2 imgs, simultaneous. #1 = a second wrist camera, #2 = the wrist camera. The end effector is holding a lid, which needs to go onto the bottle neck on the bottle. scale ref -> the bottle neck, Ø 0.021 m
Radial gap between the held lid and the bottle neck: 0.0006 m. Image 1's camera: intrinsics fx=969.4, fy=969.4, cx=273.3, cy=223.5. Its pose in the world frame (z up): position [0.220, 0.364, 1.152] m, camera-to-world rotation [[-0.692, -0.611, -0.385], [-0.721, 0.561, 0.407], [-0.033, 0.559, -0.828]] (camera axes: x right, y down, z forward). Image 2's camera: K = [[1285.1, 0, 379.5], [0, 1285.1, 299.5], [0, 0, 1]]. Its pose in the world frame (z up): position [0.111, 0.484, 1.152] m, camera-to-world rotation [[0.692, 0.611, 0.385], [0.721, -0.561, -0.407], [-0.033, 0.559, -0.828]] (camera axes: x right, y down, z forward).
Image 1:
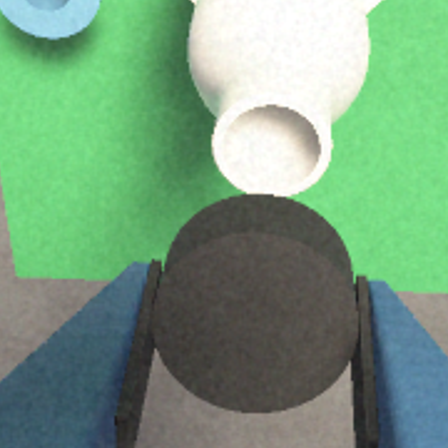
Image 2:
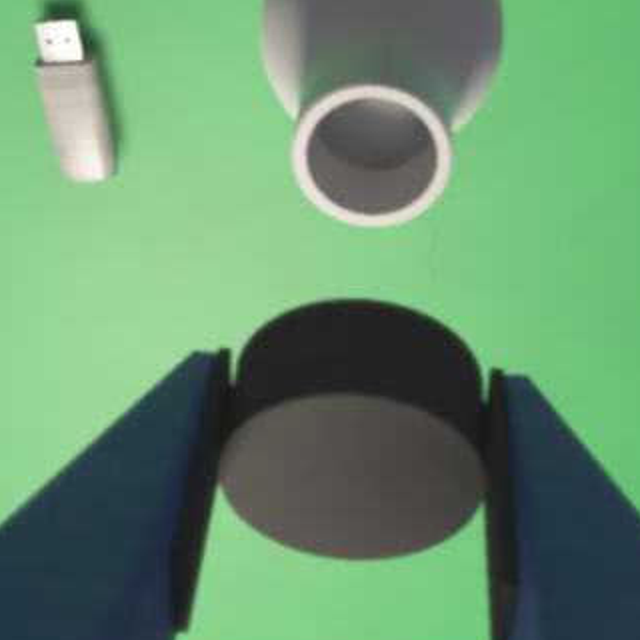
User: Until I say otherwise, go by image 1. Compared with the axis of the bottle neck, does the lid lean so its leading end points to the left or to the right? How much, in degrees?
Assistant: 0°

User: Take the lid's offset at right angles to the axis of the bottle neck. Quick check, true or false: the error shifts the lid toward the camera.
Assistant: True

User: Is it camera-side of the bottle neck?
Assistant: Yes.

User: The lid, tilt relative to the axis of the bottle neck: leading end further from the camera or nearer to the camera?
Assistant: Further

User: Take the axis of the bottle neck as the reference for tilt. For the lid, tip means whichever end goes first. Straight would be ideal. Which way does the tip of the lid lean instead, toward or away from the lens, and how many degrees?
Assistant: Away from the lens, 10°
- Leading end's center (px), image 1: (258, 279)
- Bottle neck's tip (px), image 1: (271, 148)
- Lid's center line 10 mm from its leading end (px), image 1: (255, 316)
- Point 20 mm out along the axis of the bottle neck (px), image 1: (267, 211)
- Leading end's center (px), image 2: (359, 385)
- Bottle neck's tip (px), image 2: (371, 158)
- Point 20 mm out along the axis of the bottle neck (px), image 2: (365, 238)
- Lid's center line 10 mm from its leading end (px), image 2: (353, 461)
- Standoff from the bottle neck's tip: 42.8 mm
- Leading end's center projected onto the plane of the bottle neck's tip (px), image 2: (374, 184)
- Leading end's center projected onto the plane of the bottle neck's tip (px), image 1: (269, 129)

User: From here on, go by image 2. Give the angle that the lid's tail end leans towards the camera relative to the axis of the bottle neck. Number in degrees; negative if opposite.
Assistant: -10

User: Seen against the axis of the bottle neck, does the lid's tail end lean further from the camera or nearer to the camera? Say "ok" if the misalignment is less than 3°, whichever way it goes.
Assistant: Further
